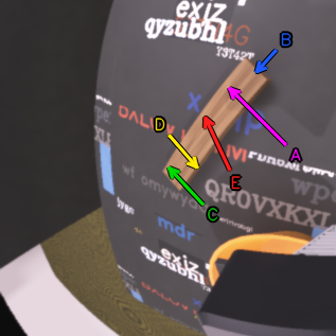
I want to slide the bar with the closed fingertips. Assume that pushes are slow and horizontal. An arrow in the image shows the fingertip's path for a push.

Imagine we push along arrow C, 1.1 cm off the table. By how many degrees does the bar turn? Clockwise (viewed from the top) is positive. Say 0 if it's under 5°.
16
